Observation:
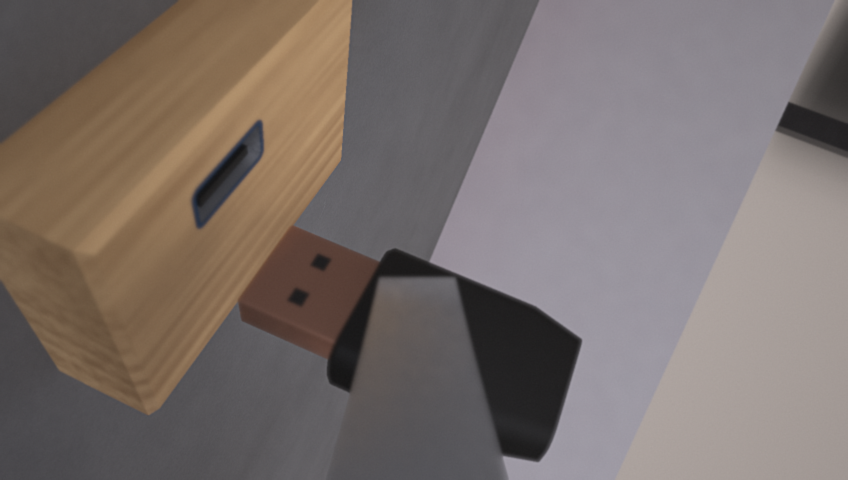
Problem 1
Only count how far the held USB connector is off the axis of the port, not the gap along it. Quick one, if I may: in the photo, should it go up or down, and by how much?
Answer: Up, 8.6 mm
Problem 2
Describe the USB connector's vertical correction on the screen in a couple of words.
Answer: Move it up
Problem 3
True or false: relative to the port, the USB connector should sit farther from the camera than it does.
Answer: False
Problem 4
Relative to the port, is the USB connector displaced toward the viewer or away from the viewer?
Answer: Away from the viewer
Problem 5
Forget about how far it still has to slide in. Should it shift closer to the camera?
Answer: Yes
